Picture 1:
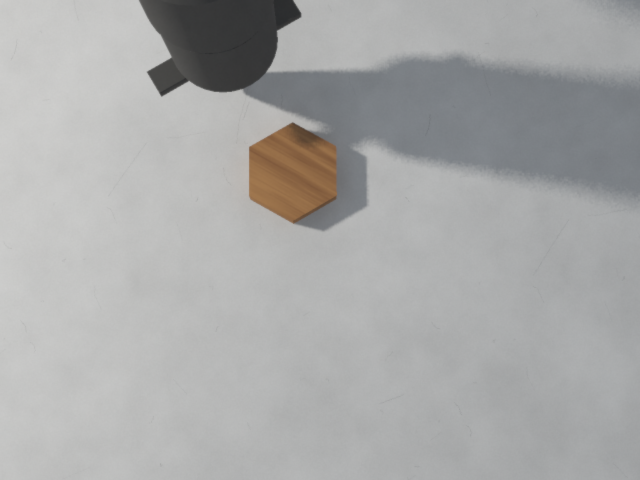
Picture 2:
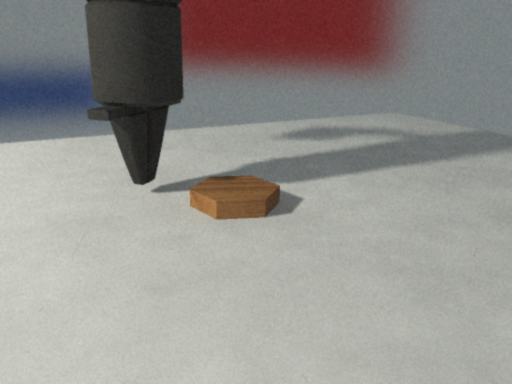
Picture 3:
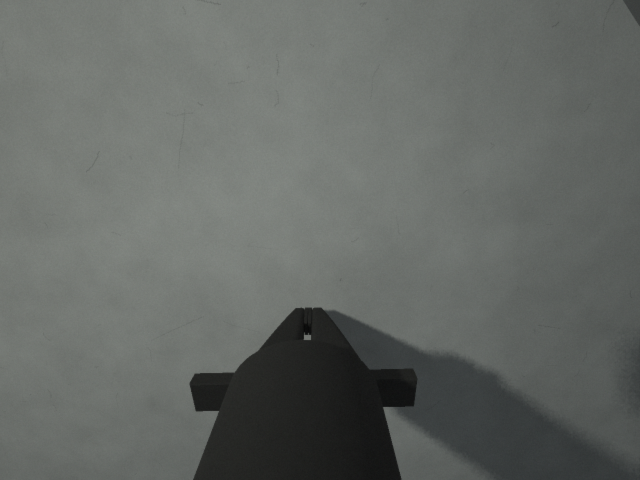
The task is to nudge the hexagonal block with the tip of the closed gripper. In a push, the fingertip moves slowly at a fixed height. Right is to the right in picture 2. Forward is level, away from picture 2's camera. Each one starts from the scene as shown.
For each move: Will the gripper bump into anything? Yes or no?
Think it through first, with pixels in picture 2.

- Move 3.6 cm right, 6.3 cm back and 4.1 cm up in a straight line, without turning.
Path of the gripper's tip: (144, 181) to (178, 147)
Height above the table: 0.7 cm to 4.8 cm
Nothing is in the way.
Answer: No

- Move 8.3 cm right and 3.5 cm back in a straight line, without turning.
Path of the gripper's tip: (144, 181) to (259, 200)
Height above the table: 0.7 cm to 0.7 cm
After 4.0 cm, a finger hits the hexagonal block at (193, 187).
Answer: Yes

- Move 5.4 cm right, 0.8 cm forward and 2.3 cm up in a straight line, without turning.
Path of the gripper's tip: (144, 181) to (219, 149)
Height above the table: 0.7 cm to 3.0 cm
Nothing is in the way.
Answer: No

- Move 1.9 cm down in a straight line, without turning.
Path of the gripper's tip: (144, 181) to (146, 207)
Height above the table: 0.7 cm to -1.2 cm
After 0.7 cm, a finger hits the table at (139, 191).
Answer: Yes

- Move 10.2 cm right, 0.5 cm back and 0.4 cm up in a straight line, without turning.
Path of the gripper's tip: (144, 181) to (286, 181)
Height above the table: 0.7 cm to 1.1 cm
After 4.3 cm, a finger hits the hexagonal block at (203, 180).
Answer: Yes
